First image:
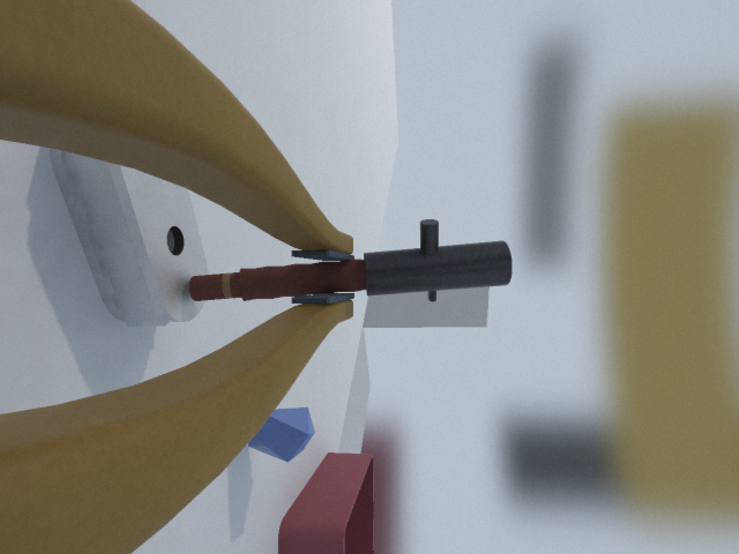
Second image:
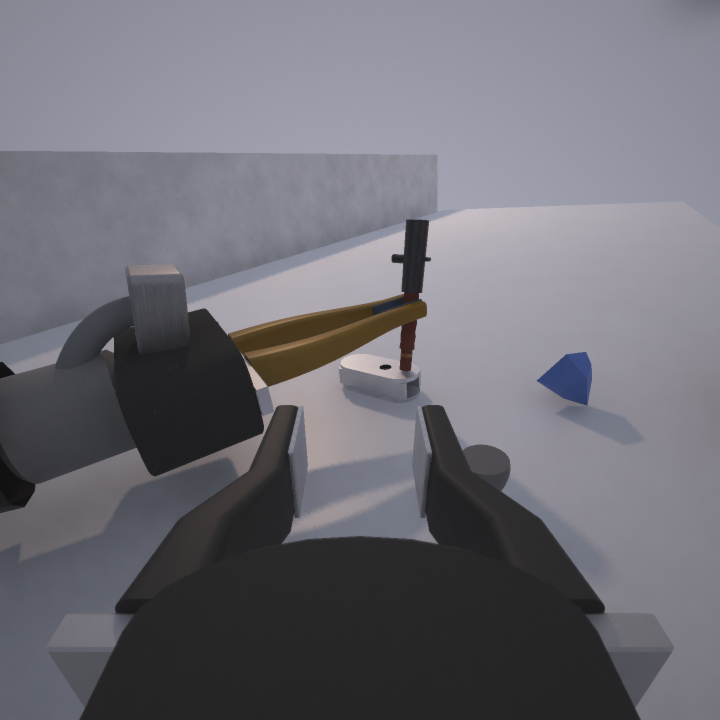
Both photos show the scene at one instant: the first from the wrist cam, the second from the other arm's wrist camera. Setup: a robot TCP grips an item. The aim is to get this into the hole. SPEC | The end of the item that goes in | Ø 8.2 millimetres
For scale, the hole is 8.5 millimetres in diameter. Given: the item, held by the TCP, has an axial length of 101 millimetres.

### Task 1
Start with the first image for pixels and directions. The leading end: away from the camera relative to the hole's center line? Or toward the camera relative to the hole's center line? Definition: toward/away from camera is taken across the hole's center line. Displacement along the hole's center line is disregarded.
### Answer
away
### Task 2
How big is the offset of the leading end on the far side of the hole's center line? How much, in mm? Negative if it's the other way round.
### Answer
6.7
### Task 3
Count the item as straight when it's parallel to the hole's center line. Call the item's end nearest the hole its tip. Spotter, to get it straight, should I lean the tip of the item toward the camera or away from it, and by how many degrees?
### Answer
Away from the camera, 10°
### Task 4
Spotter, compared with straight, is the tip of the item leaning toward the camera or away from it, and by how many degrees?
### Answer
Toward the camera, 10°
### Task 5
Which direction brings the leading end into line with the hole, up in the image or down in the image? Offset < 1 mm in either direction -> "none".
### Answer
up
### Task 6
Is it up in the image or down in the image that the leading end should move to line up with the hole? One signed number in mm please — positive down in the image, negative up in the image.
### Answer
-15.0
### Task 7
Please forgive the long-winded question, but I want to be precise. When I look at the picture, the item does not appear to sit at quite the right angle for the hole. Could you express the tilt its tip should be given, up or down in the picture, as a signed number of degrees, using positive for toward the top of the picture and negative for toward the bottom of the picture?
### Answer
+3°
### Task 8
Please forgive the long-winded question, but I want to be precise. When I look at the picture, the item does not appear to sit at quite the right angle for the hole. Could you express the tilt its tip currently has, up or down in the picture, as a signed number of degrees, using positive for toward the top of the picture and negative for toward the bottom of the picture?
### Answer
-3°
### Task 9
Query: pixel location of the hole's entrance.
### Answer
(175, 240)
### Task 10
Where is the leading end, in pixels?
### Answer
(193, 288)
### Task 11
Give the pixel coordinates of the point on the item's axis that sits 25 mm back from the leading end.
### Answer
(272, 282)
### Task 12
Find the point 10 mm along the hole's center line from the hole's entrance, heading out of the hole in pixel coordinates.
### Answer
(206, 239)
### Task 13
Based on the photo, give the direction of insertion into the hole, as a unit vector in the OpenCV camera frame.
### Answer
[-0.99, 0.02, 0.13]
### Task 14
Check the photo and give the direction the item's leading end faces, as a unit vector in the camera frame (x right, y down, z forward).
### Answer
[-1.00, 0.08, -0.05]
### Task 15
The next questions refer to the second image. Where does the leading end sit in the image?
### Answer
(405, 369)
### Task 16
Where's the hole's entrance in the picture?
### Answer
(385, 367)
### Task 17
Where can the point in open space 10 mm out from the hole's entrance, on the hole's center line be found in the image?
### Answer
(384, 354)
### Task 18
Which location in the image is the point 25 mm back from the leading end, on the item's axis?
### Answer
(408, 335)
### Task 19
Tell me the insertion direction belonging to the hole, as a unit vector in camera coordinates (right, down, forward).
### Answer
[0.08, 0.91, 0.41]
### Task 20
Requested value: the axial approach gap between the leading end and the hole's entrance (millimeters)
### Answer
1.3
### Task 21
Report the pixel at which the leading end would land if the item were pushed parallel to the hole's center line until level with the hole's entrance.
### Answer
(405, 371)
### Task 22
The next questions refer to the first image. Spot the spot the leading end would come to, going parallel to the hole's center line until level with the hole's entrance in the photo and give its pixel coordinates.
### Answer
(189, 288)
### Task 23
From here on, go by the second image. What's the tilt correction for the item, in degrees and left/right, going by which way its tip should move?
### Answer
7° right
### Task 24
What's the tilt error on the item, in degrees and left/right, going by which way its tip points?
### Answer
7° left
